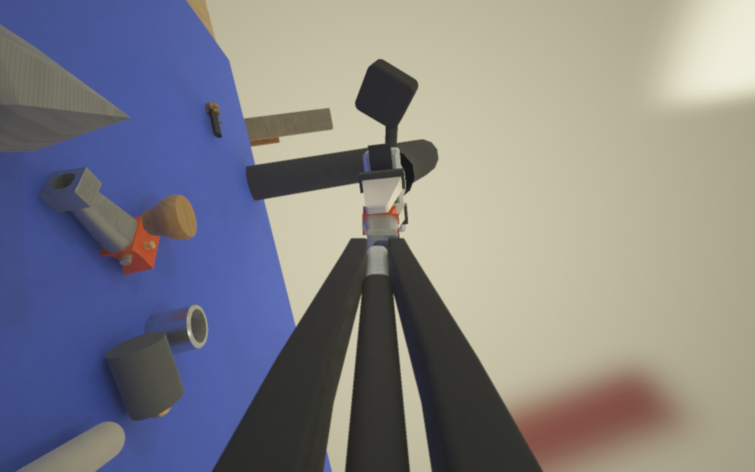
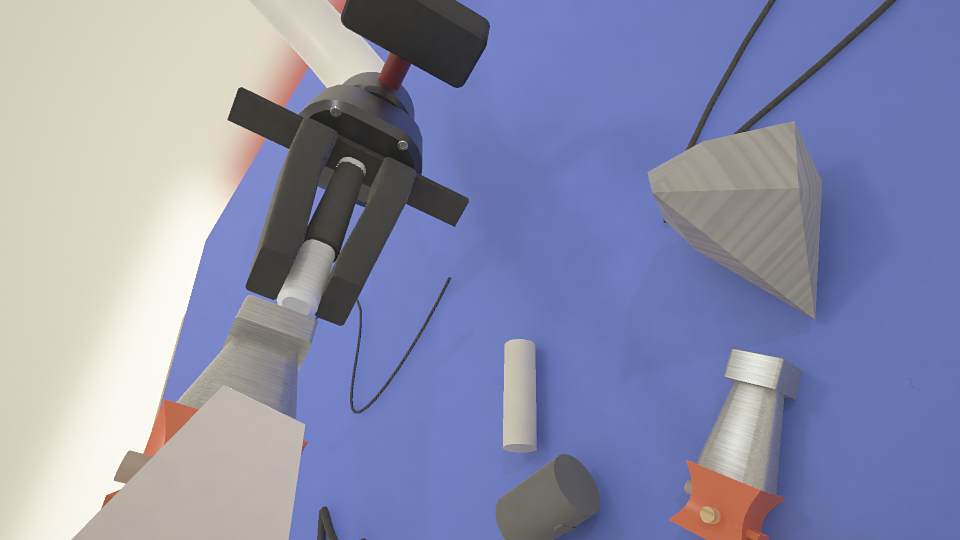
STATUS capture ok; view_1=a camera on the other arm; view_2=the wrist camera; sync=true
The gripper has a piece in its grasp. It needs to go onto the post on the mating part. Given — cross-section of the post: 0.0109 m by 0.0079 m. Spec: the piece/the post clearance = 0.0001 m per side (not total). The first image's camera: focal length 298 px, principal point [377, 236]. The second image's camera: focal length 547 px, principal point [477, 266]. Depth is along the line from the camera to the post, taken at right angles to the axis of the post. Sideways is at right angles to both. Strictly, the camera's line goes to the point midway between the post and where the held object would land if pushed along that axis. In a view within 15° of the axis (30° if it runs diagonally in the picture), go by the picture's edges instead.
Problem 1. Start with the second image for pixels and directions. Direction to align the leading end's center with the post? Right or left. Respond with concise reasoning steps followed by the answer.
Leading end at [273, 329], post at [296, 306]
Gap along the axis ≈ 10.8 mm
Pushed straight on, it lands at [283, 307]
Its miss has a component of 11.3 px left
Scale that way ≈ 3.89 px/mm
Offset = 11.3 / 3.89 = 2.9 mm
Answer: Right
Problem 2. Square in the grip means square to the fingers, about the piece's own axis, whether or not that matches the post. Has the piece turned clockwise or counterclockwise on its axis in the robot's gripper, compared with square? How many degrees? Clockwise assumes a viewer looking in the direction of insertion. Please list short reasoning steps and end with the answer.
Across its leading end, its midline runs from [238, 316] to [308, 341]
Square in the fingers, that would run from [239, 313] to [306, 344]
So it's rolled about 7° counterclockwise
Answer: Counterclockwise, 7 degrees
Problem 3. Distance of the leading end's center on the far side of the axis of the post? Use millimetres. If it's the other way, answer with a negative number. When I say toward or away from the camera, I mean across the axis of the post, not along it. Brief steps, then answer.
The second image: leading end at [273, 329], post at [296, 306]
The first image: leading end at [382, 246], post at [377, 251]
Let g be the gap along the axis, d the offset away from the second image's camera, and s the offset to the right in the second image
s ≈ -2.9 mm
In the second image it looks 7.2 mm out along the axis: 0.55 g + 0.84 d + 0.01 s = 7.2
In the first image it looks 2.8 mm out along the axis: 0.4 g - 0.92 d + 0.02 s = 2.8
Solving: g = 10.7 mm, d = 1.6 mm
Answer: 1.6
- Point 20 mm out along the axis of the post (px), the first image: [377, 238]
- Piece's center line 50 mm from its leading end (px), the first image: [380, 220]
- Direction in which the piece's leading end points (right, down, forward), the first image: [0.02, 0.35, -0.93]
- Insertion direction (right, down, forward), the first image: [0.00, 0.35, -0.94]
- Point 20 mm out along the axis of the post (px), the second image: [278, 350]
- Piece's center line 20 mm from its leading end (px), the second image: [253, 380]
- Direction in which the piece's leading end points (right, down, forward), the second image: [-0.11, -0.45, 0.89]
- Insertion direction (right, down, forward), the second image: [-0.09, -0.45, 0.89]
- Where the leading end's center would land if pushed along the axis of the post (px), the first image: [382, 254]
